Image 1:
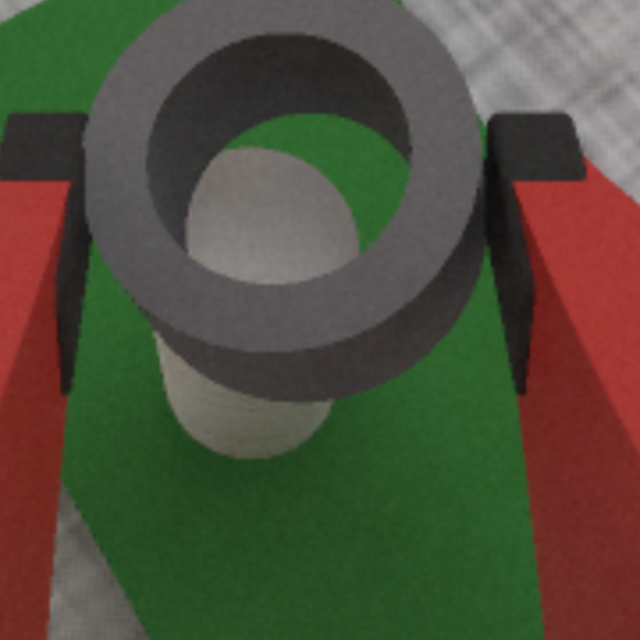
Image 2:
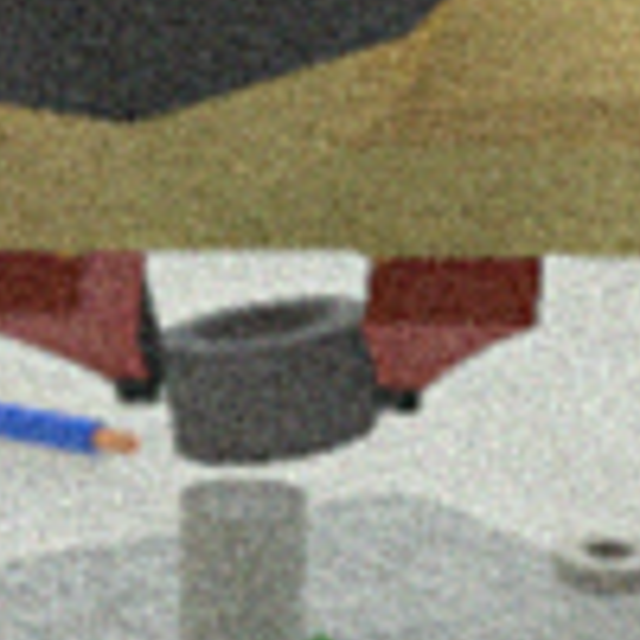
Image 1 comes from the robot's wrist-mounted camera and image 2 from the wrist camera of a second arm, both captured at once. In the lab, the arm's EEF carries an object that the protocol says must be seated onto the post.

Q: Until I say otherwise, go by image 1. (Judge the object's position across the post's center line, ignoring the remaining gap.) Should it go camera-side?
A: No.

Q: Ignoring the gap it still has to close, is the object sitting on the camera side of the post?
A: Yes
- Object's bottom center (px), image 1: (304, 225)
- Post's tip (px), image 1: (249, 249)
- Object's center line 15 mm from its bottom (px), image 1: (279, 160)
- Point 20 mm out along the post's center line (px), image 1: (249, 169)
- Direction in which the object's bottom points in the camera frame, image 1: [0.15, 0.33, 0.93]
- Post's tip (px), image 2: (244, 496)
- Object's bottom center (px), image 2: (276, 435)
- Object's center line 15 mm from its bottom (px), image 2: (263, 330)
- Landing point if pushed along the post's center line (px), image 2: (274, 499)
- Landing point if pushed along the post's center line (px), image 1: (302, 260)

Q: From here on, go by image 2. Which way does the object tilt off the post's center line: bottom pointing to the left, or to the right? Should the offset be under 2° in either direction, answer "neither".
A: Right

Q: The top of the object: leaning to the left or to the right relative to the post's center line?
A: Left

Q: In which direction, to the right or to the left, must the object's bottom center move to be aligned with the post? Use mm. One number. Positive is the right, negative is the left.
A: -4.3

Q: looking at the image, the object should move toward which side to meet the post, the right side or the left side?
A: the left side
